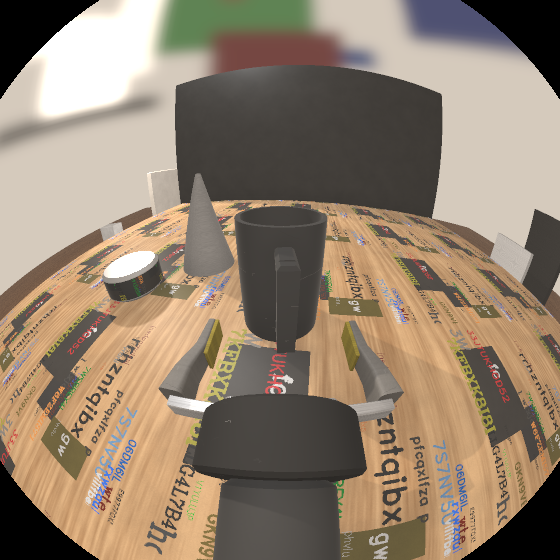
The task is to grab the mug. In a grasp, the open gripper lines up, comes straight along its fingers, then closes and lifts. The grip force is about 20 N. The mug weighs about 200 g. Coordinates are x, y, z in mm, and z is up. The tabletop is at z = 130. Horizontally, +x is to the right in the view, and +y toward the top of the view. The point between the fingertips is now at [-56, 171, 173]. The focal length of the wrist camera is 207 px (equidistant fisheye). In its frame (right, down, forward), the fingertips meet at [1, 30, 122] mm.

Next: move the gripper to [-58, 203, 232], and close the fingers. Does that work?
No

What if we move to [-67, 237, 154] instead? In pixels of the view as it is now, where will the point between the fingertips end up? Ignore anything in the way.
[268, 292]

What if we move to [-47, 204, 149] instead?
[292, 321]
